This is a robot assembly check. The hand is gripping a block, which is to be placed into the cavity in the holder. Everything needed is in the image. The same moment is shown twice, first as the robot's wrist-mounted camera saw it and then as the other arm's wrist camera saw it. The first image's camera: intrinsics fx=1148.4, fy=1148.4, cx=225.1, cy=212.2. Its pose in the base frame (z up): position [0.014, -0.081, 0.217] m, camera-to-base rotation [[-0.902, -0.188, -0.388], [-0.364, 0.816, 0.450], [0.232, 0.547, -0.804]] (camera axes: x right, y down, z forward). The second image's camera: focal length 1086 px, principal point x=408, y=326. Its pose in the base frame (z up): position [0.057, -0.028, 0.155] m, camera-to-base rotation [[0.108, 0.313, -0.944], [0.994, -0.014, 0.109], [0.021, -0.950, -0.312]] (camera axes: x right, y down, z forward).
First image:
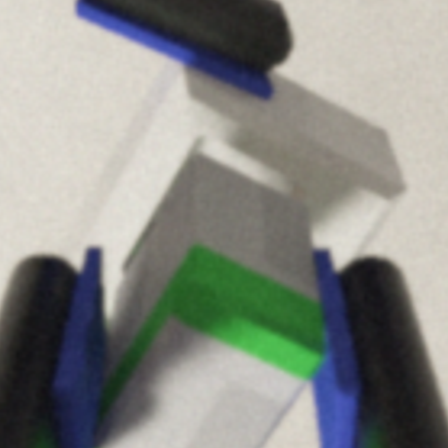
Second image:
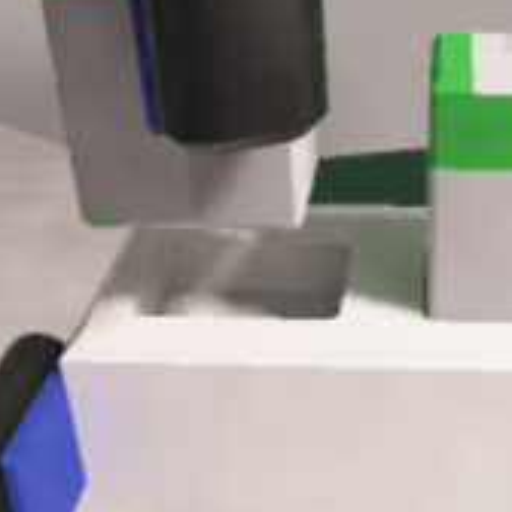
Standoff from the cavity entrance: 7.6 mm
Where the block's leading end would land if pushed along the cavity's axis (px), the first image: x=210, y=208
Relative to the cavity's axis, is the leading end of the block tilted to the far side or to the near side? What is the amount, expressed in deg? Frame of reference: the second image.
0 deg
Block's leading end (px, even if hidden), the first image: x=209, y=247
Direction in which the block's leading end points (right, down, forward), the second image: [0.00, 0.83, 0.55]
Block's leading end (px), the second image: x=205, y=198
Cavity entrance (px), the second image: x=243, y=278
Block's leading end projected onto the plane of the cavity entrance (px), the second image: x=216, y=286
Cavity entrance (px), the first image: x=211, y=231
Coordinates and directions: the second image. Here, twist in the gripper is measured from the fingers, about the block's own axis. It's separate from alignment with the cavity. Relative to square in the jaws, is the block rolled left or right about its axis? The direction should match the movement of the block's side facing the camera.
Left
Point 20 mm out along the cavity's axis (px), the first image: x=211, y=348
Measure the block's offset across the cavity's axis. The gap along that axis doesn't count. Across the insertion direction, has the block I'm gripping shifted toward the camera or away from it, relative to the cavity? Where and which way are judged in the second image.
It has shifted toward the camera.
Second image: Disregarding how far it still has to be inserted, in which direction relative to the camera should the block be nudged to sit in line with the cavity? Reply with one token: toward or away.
away
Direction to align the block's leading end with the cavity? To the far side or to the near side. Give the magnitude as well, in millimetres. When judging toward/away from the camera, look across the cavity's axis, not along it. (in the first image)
2.3 mm to the far side
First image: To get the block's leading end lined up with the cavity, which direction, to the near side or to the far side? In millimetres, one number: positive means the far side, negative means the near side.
2.3
